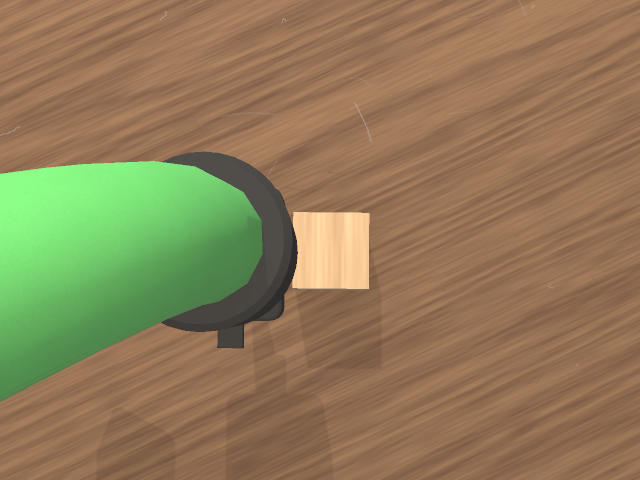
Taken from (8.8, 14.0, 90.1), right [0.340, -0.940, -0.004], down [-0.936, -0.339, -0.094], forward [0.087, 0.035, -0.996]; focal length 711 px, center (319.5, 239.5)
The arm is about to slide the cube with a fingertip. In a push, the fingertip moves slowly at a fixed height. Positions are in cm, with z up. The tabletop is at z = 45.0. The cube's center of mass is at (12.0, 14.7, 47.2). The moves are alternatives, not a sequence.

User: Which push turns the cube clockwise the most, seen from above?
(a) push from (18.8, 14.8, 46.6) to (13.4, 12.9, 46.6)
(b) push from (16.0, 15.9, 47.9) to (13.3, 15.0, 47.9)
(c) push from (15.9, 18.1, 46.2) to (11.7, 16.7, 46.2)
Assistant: (a)

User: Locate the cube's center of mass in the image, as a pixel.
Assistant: (330, 253)

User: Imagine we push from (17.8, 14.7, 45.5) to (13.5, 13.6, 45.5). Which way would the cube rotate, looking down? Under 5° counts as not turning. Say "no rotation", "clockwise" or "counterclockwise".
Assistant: clockwise

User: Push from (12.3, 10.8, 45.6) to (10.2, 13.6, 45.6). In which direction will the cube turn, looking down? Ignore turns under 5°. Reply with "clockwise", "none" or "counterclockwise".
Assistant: clockwise

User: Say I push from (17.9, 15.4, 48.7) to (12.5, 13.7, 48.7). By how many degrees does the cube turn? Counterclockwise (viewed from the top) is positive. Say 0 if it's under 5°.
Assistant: -26
